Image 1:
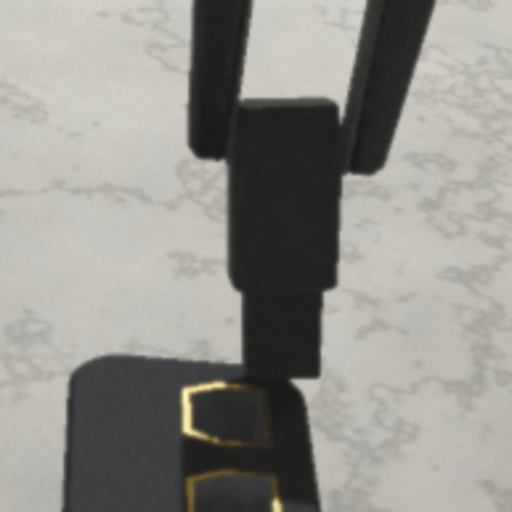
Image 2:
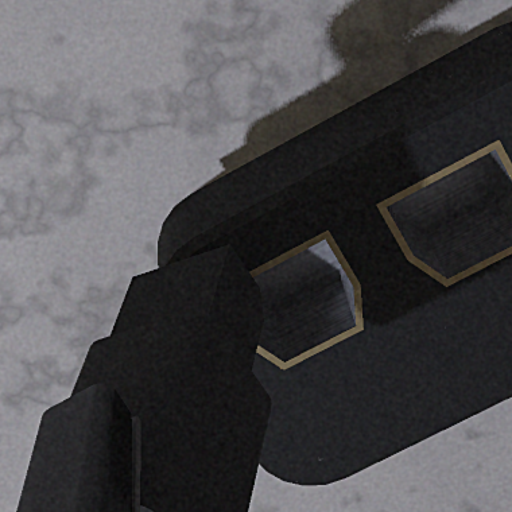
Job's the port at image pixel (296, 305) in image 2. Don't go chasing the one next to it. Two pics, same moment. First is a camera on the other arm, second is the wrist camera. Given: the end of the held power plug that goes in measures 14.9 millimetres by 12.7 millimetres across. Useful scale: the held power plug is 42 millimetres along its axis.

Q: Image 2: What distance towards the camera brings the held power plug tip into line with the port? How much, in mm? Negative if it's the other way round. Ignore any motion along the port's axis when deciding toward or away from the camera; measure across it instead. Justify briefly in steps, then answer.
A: Image 2: leading end at [205, 294], port at [296, 305]
Image 1: leading end at [279, 369], port at [226, 414]
Let g be the gap along the axis, d the offset away from image 2's camera, and s the offset to the right in image 2
s ≈ -11.5 mm
In image 2 it looks -4.0 mm out along the axis: 0.46 g + 0.89 d + 0.07 s = -4.0
In image 1 it looks 9.1 mm out along the axis: 0.81 g + 0.12 d - 0.57 s = 9.1
Solving: g = 4.0 mm, d = -5.6 mm
Answer: -5.6
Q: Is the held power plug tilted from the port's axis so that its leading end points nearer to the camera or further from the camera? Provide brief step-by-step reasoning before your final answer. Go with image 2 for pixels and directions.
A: Leading end at [205, 294]
30 mm back along its center line: [150, 472]
If it were straight, that would be at [216, 417]
The difference has a component of 54.2 px further from the camera
At about 7.92 px/mm, that's 54.2 / 7.92 = 6.8 mm
Its tail end leans asin(6.8 / 30) = 13° that way, so its leading end points nearer to the camera
Answer: Nearer
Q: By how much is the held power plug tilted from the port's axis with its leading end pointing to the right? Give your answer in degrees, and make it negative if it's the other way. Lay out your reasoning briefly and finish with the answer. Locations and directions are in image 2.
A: Leading end at [205, 294]
30 mm back along its center line: [150, 472]
If it were straight, that would be at [216, 417]
The difference has a component of 76.9 px to the left
At about 9.12 px/mm, that's 76.9 / 9.12 = 8.4 mm
Its tail end leans asin(8.4 / 30) = 16° that way, so its leading end points to the right
Answer: 16
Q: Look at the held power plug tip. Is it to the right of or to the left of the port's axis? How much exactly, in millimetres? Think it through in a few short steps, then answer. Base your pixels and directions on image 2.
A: Leading end at [205, 294], port at [296, 305]
Gap along the axis ≈ 4.0 mm
Pushed straight in, it lands at [204, 281]
Its miss has a component of 87.0 px to the left
Scale that way ≈ 7.54 px/mm
Offset = 87.0 / 7.54 = 11.5 mm
Answer: Left, 11.5 mm
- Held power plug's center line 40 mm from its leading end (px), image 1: [284, 118]
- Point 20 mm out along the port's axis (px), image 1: [243, 312]
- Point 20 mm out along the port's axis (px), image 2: [314, 381]
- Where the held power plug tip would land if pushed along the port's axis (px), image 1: [275, 388]
